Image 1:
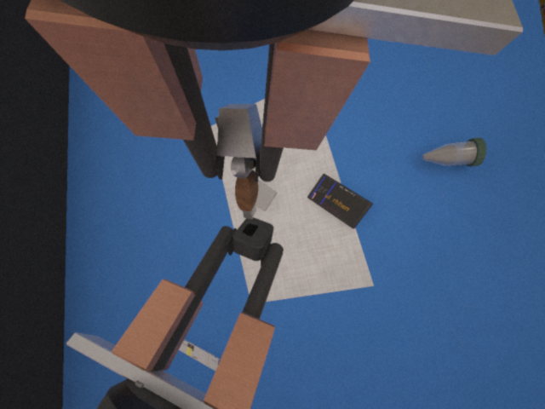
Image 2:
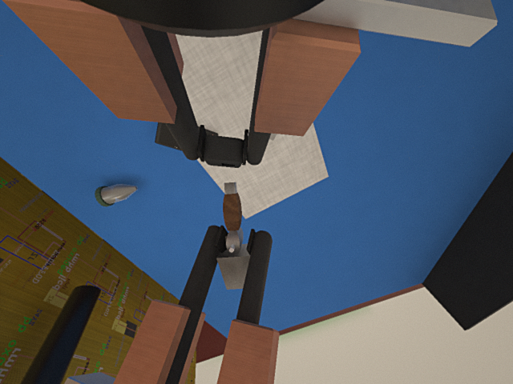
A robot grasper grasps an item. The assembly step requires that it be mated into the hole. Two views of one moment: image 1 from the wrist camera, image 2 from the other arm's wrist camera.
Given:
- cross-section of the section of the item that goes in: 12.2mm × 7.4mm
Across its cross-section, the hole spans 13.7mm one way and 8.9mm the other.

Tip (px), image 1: (249, 214)
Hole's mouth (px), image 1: (250, 229)
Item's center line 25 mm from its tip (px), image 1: (246, 185)
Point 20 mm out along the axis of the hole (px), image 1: (251, 209)
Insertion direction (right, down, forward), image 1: [-0.12, 0.78, 0.61]
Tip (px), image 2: (230, 182)
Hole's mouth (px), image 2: (228, 165)
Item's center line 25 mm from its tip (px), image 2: (233, 216)
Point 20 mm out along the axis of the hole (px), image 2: (226, 193)
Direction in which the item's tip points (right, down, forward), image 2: [-0.08, -1.00, -0.05]
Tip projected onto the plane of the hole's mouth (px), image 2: (231, 165)
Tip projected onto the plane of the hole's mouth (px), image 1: (249, 225)
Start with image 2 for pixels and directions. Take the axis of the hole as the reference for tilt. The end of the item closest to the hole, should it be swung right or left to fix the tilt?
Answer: It should be swung right.
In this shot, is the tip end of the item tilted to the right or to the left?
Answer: It's tilted to the left.
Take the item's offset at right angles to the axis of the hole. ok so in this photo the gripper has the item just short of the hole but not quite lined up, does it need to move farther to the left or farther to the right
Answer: farther to the left
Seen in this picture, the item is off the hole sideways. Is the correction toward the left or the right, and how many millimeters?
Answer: Toward the left, 2.6 mm
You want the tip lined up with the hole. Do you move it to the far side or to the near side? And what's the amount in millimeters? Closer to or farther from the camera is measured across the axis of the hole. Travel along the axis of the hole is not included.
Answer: 3.1 mm to the near side
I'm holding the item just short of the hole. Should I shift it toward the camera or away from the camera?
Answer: I should shift it toward the camera.
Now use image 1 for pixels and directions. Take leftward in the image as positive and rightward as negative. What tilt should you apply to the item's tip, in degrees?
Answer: 8°
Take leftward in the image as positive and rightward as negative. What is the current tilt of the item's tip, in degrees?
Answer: -8°
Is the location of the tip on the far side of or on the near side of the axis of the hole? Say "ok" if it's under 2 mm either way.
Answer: Far side
